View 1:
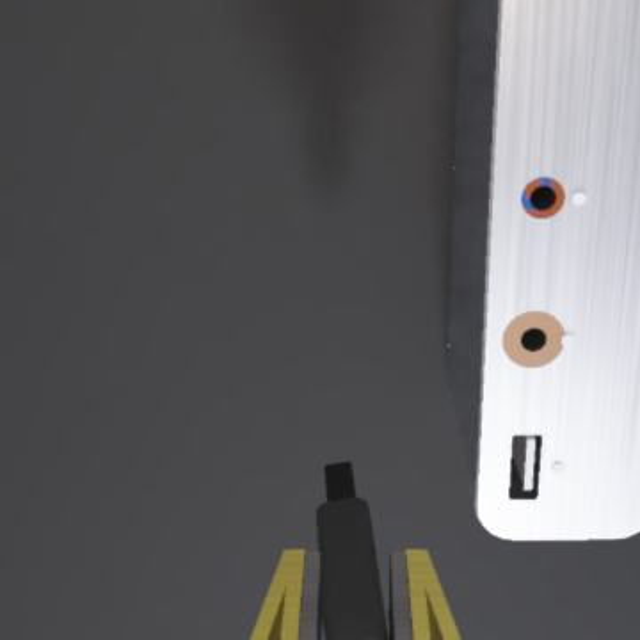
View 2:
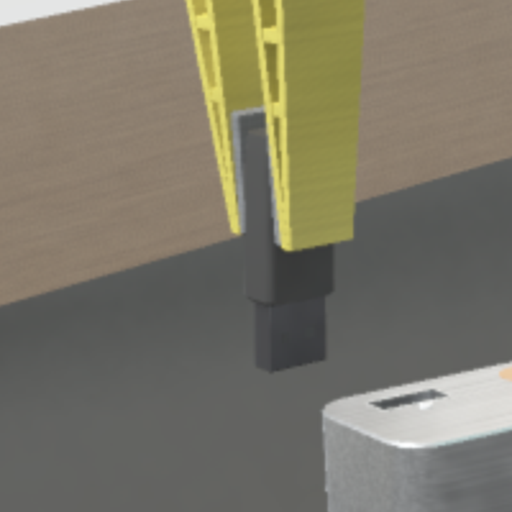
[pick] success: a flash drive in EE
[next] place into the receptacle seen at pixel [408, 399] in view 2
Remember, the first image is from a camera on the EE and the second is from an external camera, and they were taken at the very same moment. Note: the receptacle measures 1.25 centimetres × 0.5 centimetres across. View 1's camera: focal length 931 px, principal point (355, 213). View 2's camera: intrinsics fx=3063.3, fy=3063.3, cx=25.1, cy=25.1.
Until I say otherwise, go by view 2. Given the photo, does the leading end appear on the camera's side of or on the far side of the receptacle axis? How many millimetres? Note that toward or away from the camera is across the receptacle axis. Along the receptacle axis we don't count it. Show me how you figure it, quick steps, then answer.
View 2: leading end at (290, 363), receptacle at (408, 399)
View 1: leading end at (342, 493), receptacle at (525, 467)
Let g be the gap along the axis, d the offset away from view 2's camera, and s the offset to the right in view 2
s ≈ -19.0 mm
In view 2 it looks 7.0 mm out along the axis: 0.96 g + 0.28 d + 0.01 s = 7.0
In view 1 it looks -4.2 mm out along the axis: 0.58 g - 0.61 d - 0.54 s = -4.2
Solving: g = 0.5 mm, d = 24.1 mm
Answer: far side, 24.1 mm

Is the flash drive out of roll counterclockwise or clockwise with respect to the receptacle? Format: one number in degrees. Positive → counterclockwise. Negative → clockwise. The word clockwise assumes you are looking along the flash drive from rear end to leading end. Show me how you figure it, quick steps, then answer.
Across its leading end, its midline runs from (262, 370) to (318, 356)
Matched to the receptacle, that would run from (259, 368) to (321, 358)
So it's rolled about 7° counterclockwise
Answer: 7

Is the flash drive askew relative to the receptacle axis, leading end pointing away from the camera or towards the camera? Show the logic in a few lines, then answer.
If it were straight, the flash drive would be seen about 74° from end-on
It's seen about 72° from end-on
Its rear end leans 74 - 72 = 2° towards the camera, so its leading end points away from the camera
Answer: away

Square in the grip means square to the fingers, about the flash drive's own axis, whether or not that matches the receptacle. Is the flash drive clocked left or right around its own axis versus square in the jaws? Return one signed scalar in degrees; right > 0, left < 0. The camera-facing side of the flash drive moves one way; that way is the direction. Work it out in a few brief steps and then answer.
Across its leading end, its midline runs from (262, 370) to (318, 356)
Square in the fingers, that would run from (259, 368) to (321, 358)
So it's rolled about 7° right
Answer: 7
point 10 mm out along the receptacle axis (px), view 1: (537, 504)
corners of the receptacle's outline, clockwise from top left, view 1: (511, 434), (542, 434), (537, 499), (508, 500)
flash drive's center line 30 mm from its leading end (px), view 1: (355, 621)
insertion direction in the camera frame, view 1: [-0.01, -0.32, 0.95]
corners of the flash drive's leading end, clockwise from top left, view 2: (254, 366), (310, 353), (326, 360), (270, 373)
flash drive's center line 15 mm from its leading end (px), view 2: (289, 278)
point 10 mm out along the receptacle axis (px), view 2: (404, 339)
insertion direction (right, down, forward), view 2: [0.08, 0.98, 0.15]
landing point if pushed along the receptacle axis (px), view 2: (290, 365)
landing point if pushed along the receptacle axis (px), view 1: (342, 492)

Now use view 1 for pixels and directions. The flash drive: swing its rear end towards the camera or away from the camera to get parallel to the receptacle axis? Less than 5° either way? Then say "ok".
ok
